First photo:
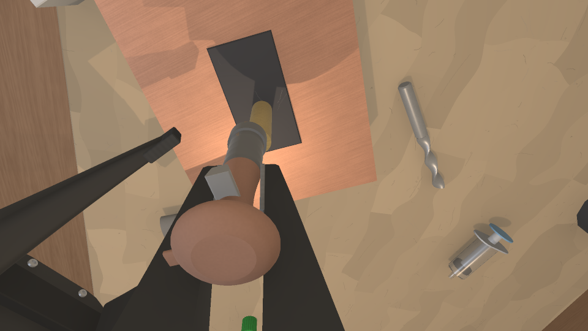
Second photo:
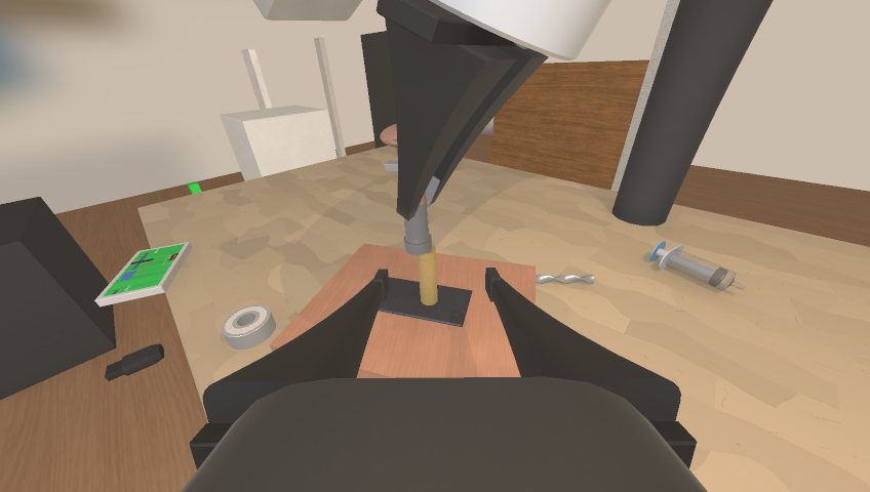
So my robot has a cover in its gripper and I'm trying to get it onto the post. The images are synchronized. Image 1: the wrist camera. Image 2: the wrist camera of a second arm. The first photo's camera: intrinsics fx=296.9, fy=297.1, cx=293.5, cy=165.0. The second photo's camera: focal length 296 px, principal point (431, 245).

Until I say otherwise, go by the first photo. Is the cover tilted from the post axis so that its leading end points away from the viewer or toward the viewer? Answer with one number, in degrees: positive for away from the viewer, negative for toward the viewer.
1
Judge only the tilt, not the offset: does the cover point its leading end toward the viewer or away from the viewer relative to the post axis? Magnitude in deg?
1 degree away
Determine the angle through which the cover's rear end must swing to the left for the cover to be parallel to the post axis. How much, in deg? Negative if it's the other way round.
0
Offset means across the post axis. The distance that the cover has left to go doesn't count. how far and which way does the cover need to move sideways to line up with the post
5 mm right
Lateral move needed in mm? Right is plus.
5 mm
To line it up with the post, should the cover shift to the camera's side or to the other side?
the other side
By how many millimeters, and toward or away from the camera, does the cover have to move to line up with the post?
2 mm away from the camera.
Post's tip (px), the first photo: (258, 142)
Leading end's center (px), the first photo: (248, 138)
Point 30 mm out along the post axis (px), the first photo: (255, 173)
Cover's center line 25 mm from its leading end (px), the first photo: (243, 162)
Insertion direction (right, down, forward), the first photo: [-0.05, -0.51, 0.86]
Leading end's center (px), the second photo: (418, 248)
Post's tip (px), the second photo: (426, 248)
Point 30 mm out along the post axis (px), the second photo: (424, 209)
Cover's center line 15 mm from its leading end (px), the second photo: (416, 228)
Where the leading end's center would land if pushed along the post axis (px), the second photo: (418, 250)
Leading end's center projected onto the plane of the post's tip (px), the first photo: (248, 136)
